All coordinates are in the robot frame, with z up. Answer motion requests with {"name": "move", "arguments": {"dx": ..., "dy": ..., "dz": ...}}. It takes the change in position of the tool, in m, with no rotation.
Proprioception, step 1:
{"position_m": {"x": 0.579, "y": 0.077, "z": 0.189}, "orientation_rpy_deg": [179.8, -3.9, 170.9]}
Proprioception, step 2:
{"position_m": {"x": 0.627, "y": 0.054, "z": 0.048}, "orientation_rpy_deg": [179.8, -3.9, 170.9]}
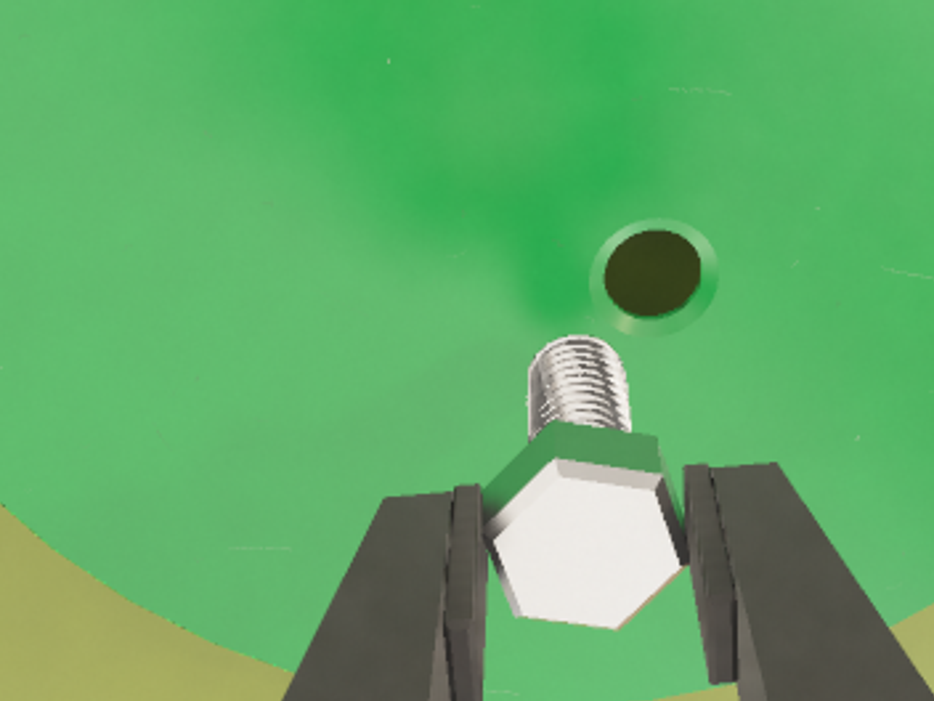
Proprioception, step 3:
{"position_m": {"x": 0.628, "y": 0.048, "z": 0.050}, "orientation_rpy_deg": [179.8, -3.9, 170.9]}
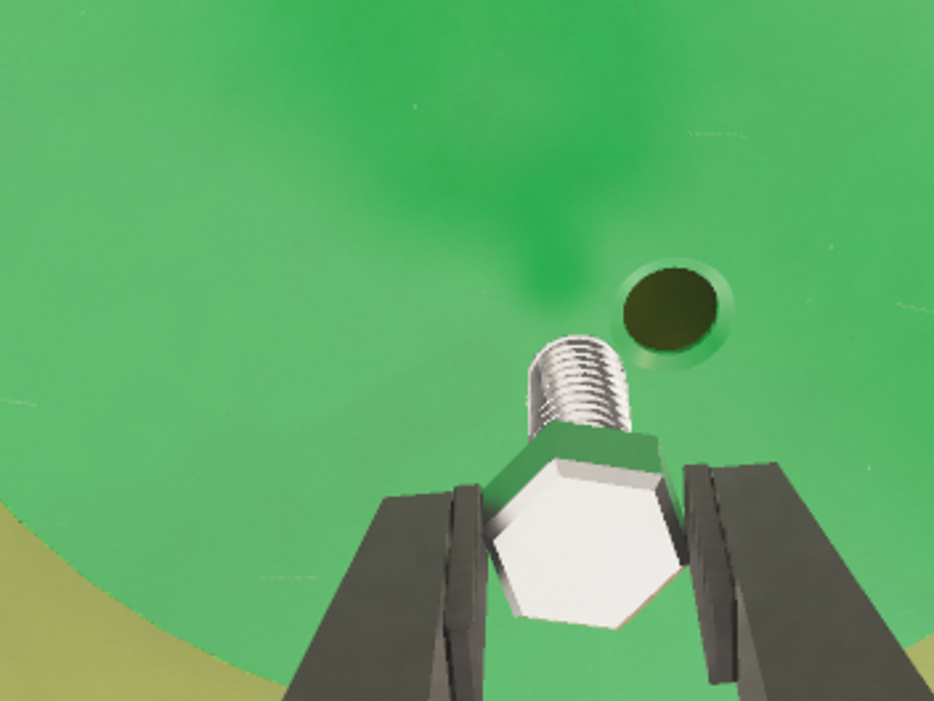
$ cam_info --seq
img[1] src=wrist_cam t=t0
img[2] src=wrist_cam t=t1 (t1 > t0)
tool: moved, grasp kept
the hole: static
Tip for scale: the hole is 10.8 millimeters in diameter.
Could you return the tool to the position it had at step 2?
{"name": "move", "arguments": {"dx": -0.001, "dy": 0.006, "dz": -0.002}}
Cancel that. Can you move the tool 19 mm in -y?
{"name": "move", "arguments": {"dx": 0.000, "dy": -0.019, "dz": 0.000}}
